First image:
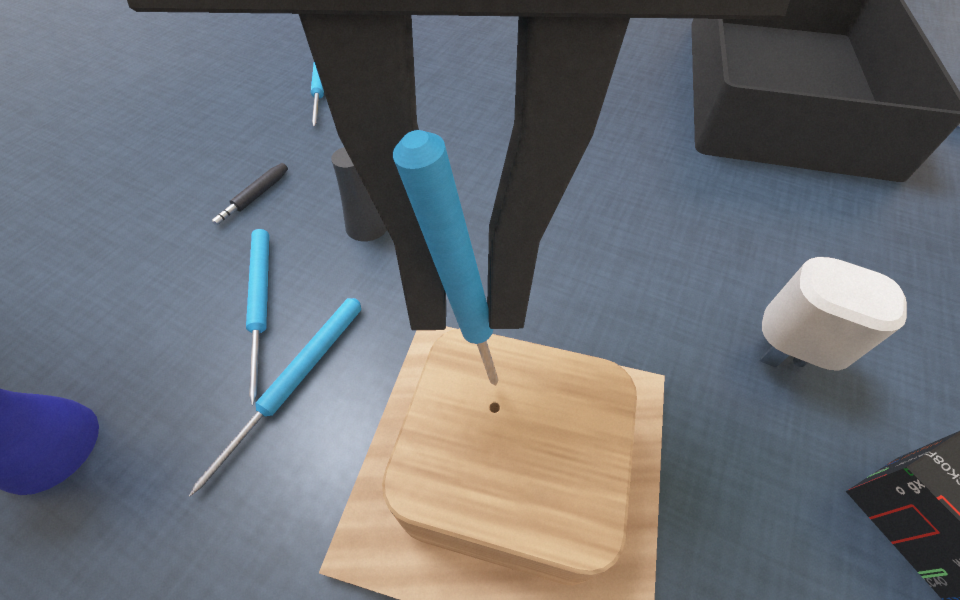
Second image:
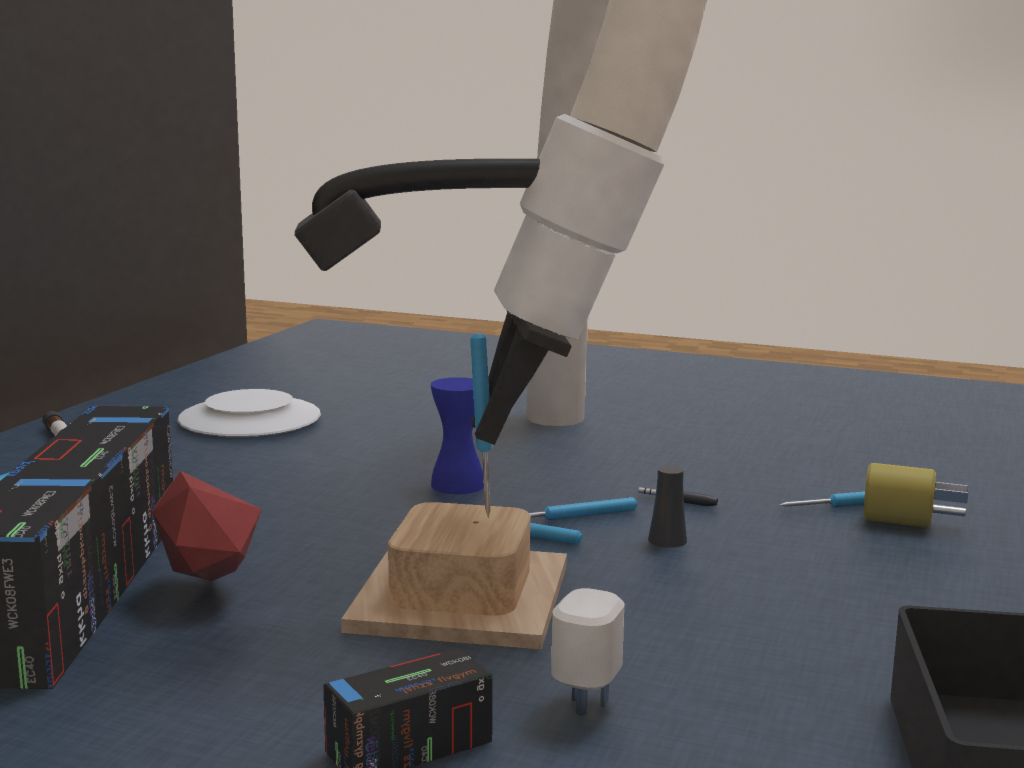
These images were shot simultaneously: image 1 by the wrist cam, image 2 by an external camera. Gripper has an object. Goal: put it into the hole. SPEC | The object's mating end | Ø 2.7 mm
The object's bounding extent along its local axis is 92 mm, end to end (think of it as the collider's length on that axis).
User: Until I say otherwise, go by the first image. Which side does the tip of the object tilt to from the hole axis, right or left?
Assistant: Right
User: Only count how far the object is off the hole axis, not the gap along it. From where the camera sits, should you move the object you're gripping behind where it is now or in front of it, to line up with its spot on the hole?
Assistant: In front
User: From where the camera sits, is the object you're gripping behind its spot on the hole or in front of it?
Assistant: Behind
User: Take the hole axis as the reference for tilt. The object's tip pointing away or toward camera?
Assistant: away
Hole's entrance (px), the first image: [494, 407]
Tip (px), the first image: [495, 385]
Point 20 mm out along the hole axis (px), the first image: [496, 377]
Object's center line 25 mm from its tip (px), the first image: [483, 348]
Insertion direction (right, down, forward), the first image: [0.01, 0.58, 0.81]
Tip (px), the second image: [488, 518]
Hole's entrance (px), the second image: [475, 522]
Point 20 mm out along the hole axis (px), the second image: [476, 484]
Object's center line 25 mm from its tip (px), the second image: [485, 468]
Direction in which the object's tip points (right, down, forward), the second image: [0.05, 0.99, 0.11]
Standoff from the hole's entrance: 2.1 mm
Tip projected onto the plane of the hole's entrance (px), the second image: [488, 522]
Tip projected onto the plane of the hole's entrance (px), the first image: [495, 388]
